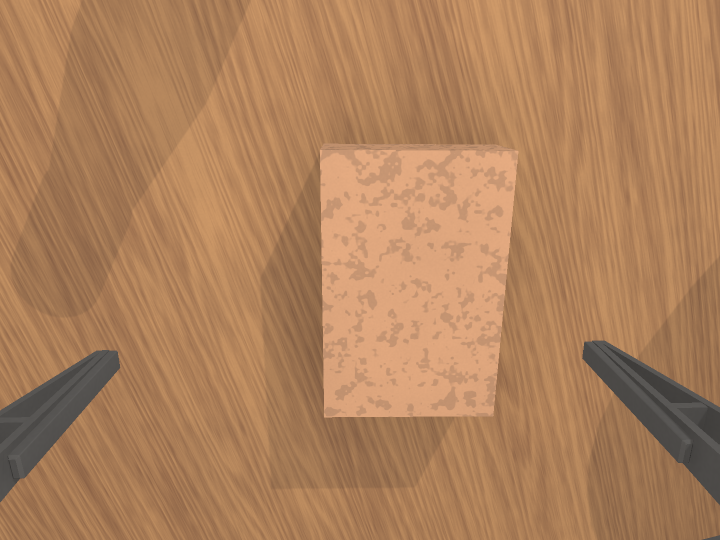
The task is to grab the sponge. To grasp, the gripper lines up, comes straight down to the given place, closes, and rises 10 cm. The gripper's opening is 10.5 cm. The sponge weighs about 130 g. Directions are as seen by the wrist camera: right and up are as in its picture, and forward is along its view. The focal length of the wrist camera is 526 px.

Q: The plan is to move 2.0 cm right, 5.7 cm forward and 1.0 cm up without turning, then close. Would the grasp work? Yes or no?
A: No

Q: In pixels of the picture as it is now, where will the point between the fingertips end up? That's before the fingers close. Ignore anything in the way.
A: (413, 297)

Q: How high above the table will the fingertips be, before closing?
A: 2.9 cm
